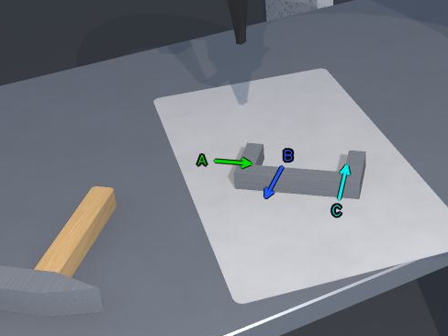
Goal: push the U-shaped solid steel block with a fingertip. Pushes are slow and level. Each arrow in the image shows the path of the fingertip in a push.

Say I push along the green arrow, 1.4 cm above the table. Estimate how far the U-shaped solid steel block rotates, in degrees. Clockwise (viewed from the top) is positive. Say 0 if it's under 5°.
0
